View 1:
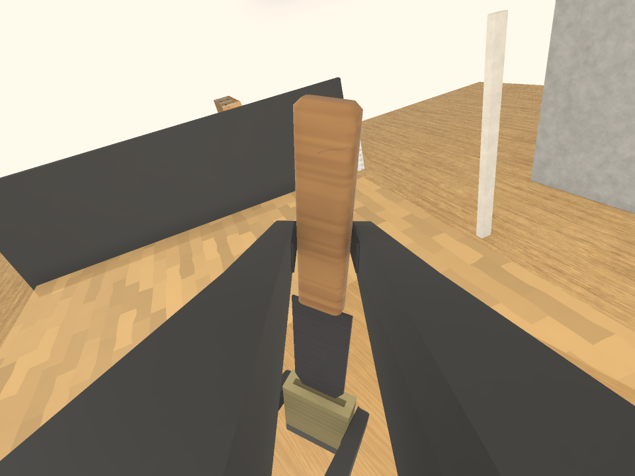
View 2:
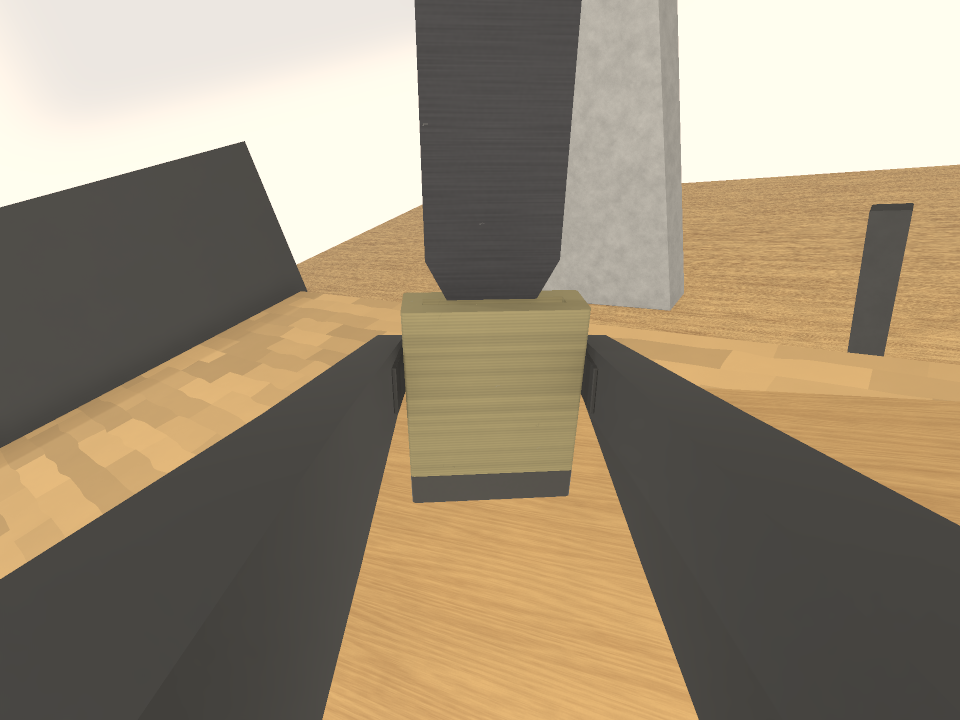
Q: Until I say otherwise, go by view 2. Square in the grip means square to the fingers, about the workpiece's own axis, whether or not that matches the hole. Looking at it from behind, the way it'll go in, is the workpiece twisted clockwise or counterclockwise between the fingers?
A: clockwise
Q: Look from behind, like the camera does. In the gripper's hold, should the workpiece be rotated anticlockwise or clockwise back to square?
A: It should be rotated anticlockwise by 25.5 degrees.
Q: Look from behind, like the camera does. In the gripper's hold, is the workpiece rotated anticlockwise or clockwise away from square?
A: It's rotated clockwise by 25.5 degrees.
